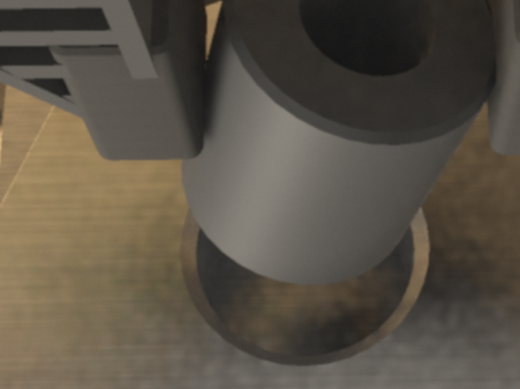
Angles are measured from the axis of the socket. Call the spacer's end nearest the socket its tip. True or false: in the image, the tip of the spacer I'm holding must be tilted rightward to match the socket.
True
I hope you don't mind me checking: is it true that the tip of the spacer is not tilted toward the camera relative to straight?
No
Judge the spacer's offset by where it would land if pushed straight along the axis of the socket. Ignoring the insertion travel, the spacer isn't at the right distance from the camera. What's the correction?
Bring it closer to the camera.
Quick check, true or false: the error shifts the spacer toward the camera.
False
